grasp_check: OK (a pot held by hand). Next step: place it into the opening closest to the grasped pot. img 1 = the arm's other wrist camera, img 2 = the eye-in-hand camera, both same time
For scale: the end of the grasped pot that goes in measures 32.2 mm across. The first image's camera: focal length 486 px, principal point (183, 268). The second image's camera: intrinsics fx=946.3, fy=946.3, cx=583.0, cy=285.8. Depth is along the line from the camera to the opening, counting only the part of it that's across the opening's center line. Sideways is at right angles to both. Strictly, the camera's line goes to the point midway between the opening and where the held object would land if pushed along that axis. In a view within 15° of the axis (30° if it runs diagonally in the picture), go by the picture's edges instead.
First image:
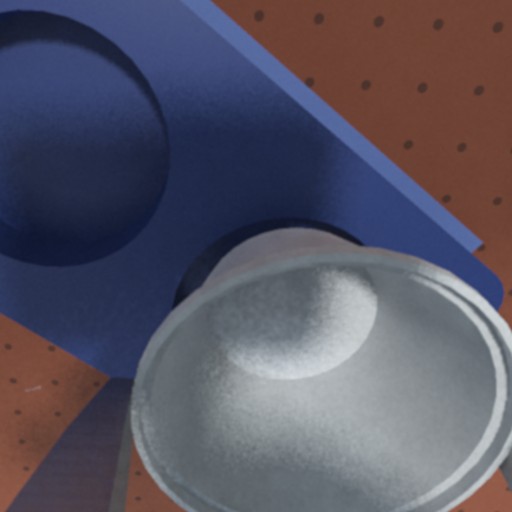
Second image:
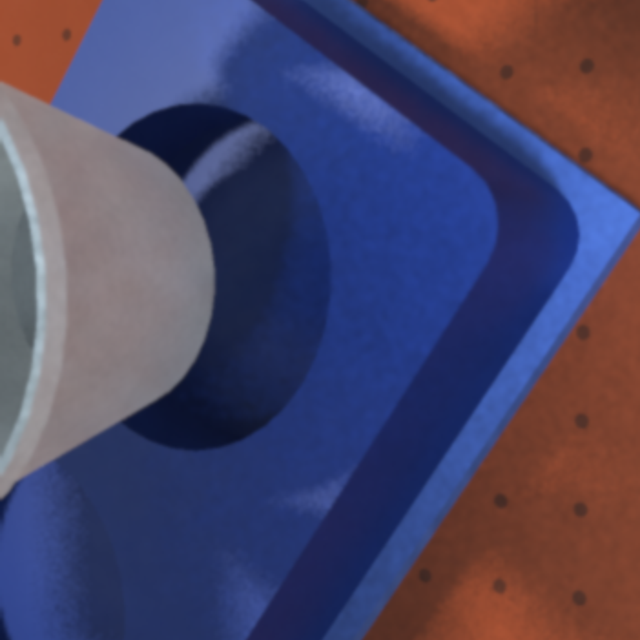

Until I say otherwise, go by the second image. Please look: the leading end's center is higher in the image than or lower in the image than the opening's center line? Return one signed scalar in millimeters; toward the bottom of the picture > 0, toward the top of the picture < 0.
0

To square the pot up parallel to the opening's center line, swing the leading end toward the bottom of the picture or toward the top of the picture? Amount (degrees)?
Down, 2.3°

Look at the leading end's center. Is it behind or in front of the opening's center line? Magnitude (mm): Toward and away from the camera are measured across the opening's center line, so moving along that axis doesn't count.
Behind, 6 mm

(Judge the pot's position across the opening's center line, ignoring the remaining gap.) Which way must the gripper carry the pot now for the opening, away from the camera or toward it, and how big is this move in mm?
Toward the camera, 6 mm.
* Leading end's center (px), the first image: (289, 310)
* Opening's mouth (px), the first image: (280, 319)
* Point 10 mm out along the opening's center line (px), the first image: (289, 349)
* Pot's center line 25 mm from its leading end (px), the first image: (315, 406)
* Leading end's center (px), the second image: (108, 276)
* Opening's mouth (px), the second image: (186, 277)
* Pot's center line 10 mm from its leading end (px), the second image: (33, 279)
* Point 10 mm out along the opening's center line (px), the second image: (120, 276)
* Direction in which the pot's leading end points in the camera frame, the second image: [0.36, -0.04, 0.93]
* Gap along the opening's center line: 6 mm
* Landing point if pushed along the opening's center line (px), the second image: (149, 277)
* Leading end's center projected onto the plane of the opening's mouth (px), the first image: (283, 293)
